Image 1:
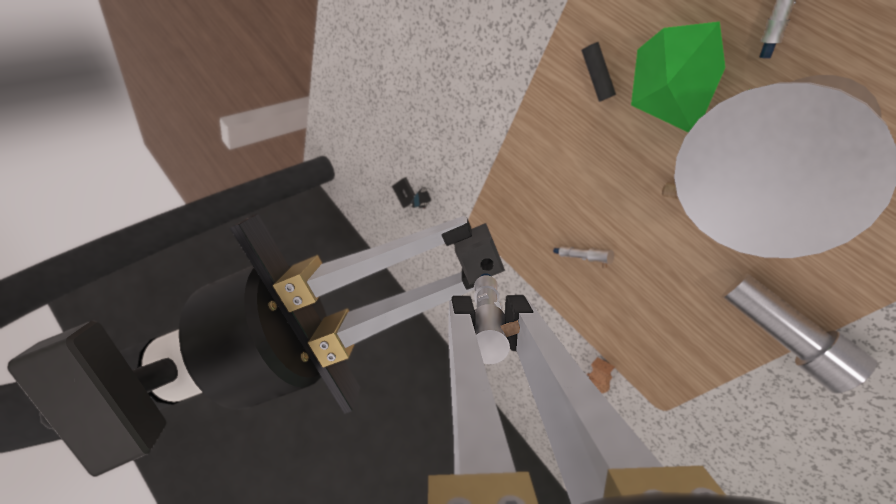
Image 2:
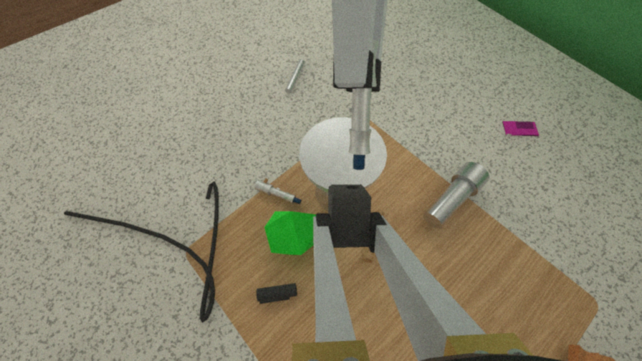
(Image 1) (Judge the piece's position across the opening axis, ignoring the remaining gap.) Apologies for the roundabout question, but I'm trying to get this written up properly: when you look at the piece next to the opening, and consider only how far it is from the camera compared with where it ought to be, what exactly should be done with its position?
Move it closer to the camera
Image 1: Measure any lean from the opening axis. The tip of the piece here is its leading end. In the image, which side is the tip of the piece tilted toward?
Right
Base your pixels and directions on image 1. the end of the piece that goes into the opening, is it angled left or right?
right
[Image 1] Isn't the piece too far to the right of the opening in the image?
No
